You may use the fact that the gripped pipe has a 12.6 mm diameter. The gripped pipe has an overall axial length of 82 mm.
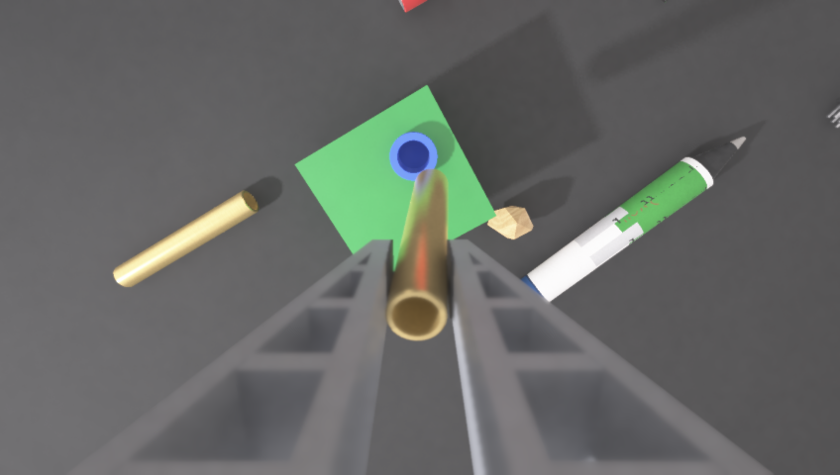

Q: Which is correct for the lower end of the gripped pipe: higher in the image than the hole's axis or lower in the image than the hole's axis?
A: Lower

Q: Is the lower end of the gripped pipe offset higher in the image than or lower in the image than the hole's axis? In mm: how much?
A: Lower, 9 mm

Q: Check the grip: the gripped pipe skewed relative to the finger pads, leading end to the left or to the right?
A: Right

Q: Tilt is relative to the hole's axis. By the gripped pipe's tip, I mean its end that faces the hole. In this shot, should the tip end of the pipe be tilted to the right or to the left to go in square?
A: It should be tilted to the left.

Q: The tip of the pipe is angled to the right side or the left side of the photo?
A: It is angled to the right side.

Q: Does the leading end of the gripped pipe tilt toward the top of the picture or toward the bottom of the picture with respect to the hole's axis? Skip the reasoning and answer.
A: Up

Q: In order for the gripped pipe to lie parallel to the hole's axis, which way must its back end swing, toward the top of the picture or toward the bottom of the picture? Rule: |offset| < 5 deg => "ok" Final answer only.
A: Up

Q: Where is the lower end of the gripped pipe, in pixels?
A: (431, 184)

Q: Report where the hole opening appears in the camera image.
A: (413, 156)

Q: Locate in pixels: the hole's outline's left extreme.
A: (397, 156)

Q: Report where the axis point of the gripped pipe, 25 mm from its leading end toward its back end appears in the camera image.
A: (428, 210)

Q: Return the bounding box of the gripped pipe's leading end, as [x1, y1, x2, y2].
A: [414, 168, 448, 200]

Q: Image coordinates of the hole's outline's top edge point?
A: (413, 140)

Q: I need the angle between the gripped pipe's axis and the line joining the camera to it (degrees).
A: 19 deg

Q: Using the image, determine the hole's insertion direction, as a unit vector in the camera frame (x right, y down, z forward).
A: [0.00, -0.29, 0.96]

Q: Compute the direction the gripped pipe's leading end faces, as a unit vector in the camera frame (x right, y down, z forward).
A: [0.06, -0.44, 0.90]

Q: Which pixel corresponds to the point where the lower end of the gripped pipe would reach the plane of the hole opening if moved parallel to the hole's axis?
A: (430, 179)

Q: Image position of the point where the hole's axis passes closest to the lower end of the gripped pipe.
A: (412, 160)
